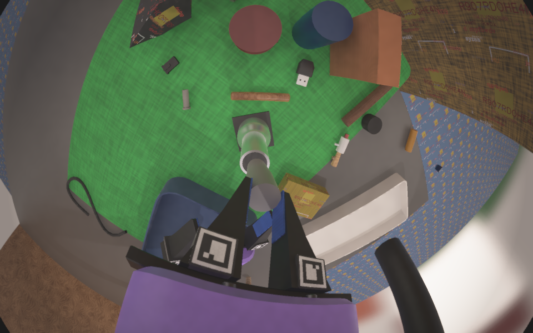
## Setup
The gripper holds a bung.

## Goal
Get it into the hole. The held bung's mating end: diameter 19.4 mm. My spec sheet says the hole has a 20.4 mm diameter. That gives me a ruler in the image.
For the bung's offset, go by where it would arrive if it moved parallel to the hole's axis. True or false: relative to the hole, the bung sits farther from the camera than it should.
True

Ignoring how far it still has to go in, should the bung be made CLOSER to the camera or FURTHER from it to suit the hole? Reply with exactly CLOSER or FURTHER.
CLOSER

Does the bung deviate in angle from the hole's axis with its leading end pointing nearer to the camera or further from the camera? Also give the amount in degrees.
Further, 4.2 degrees

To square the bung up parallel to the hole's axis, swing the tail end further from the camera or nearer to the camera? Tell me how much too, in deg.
Further, 4.2 degrees

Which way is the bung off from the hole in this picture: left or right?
right

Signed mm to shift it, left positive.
1.2 mm

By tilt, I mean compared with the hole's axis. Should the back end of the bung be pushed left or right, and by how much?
Left, 4.6°

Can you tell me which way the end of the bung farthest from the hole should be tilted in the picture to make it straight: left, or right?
Left

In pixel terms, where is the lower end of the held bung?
(256, 167)

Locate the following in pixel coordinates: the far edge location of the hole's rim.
(255, 174)

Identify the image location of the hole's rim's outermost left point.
(242, 164)

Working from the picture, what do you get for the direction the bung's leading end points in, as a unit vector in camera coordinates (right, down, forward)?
[-0.15, -0.42, 0.90]

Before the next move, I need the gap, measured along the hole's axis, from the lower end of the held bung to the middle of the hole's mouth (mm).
2.1 mm

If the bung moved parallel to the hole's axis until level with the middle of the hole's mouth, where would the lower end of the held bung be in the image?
(256, 165)

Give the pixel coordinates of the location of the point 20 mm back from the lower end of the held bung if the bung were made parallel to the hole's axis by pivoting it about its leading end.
(257, 180)

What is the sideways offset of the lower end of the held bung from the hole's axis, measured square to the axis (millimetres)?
2.4 mm
